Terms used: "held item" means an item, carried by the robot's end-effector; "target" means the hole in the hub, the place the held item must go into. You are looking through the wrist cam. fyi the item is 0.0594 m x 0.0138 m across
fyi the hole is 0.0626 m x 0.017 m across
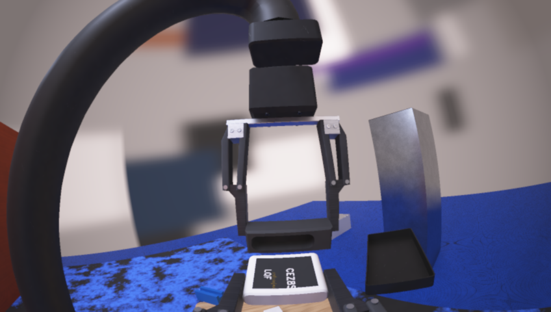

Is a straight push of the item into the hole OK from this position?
Yes. It's lined up and straight, so slide it straight in.
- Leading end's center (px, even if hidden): [283, 260]
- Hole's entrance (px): [282, 242]
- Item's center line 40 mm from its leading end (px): [285, 292]
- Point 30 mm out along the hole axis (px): [283, 261]
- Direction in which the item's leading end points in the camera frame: [0.00, -0.16, 0.99]
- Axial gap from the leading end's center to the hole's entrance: 28.2 mm
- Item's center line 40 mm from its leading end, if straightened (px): [285, 292]
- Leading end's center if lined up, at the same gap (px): [283, 260]
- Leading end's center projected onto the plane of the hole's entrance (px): [282, 242]
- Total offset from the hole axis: 0.0 mm
